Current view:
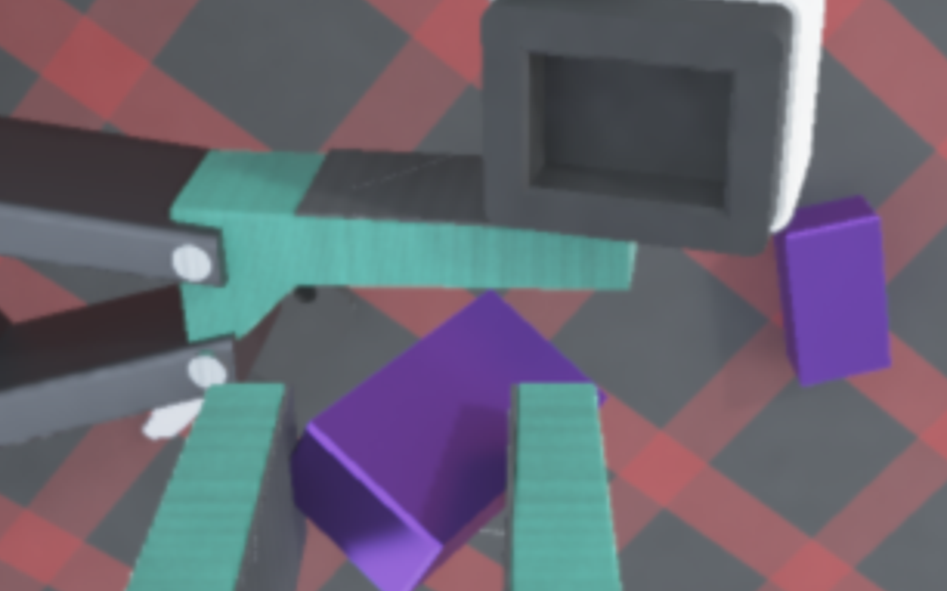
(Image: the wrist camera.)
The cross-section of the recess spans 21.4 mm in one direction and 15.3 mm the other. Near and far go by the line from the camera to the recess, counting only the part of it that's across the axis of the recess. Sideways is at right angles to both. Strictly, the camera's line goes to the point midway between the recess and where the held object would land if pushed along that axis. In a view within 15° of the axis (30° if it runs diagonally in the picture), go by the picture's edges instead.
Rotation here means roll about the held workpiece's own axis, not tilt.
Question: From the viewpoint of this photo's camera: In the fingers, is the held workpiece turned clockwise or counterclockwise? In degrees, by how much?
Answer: 30.8° clockwise
